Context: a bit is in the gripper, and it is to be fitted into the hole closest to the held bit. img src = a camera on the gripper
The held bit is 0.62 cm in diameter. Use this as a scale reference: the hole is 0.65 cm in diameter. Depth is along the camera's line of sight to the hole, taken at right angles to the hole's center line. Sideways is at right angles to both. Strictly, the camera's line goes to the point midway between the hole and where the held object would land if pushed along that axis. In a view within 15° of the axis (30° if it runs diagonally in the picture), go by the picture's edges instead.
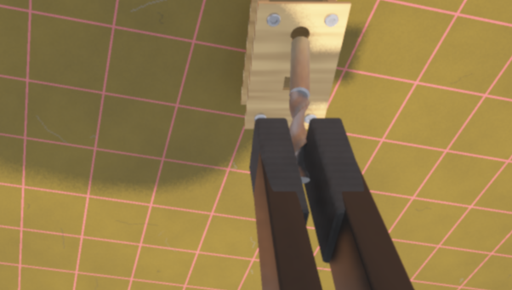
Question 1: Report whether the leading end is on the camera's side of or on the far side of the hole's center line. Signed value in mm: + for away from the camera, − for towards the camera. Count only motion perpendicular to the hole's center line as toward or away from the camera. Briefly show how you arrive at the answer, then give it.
Leading end at (300, 43), hole at (300, 34)
Gap along the axis ≈ 2.5 mm
Pushed straight in, it lands at (299, 39)
Its miss has a component of 3.9 px away from the camera
Scale that way ≈ 2.51 px/mm
Offset = 3.9 / 2.51 = 1.6 mm
=> 1.6
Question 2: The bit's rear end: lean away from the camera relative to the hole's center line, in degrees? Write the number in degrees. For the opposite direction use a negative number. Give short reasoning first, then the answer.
Leading end at (300, 43)
50 mm back along its center line: (298, 145)
If it were straight, that would be at (331, 137)
The difference has a component of 0.6 px away from the camera
At about 2.69 px/mm, that's 0.6 / 2.69 = 0.2 mm
Its rear end leans asin(0.2 / 50) = 0° that way
=> 0
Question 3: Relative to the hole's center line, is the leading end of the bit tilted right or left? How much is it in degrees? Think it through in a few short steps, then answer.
Leading end at (300, 43)
50 mm back along its center line: (298, 145)
If it were straight, that would be at (331, 137)
The difference has a component of 33.6 px left
At about 3.73 px/mm, that's 33.6 / 3.73 = 9.0 mm
Its rear end leans asin(9.0 / 50) = 10° that way, so its leading end points right
=> Right, 10°
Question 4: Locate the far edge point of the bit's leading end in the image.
(302, 48)
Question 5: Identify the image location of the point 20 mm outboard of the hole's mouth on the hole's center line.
(310, 66)
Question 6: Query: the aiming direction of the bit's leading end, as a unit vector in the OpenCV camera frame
[0.16, -0.72, 0.68]
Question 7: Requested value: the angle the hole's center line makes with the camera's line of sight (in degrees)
32°
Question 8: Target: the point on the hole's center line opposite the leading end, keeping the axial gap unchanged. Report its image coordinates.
(301, 38)
